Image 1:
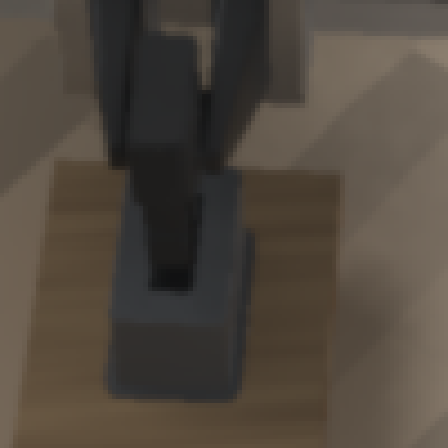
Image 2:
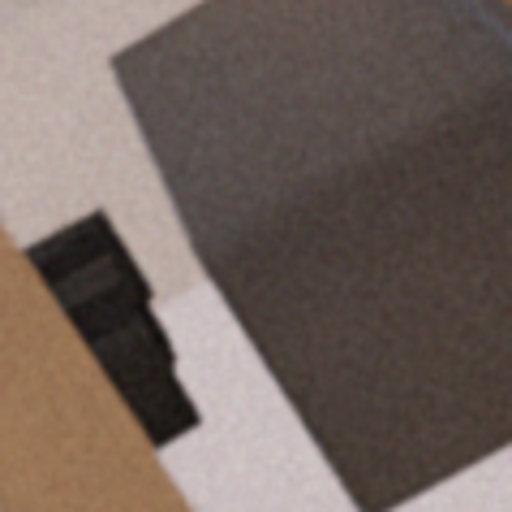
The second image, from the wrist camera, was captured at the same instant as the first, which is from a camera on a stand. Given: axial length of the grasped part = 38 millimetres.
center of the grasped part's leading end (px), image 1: [174, 221]
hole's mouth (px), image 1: [176, 240]
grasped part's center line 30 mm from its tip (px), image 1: [164, 115]
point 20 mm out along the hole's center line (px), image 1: [171, 172]
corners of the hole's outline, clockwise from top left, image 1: [160, 189], [204, 191], [192, 293], [147, 291]
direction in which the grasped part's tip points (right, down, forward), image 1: [-0.02, 0.61, 0.79]
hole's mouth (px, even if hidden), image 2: [219, 264]
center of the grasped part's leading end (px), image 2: [149, 306]
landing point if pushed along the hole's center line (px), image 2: [219, 265]
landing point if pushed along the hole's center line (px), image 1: [176, 239]
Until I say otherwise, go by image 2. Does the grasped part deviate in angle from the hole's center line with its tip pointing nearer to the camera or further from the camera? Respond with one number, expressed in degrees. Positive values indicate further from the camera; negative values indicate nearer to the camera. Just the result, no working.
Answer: 0
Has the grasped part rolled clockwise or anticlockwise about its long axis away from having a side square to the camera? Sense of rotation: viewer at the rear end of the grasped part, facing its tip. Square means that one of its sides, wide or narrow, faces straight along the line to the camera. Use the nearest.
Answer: clockwise
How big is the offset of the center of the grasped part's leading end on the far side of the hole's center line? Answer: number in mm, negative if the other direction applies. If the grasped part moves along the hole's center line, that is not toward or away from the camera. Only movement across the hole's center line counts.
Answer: -0.3
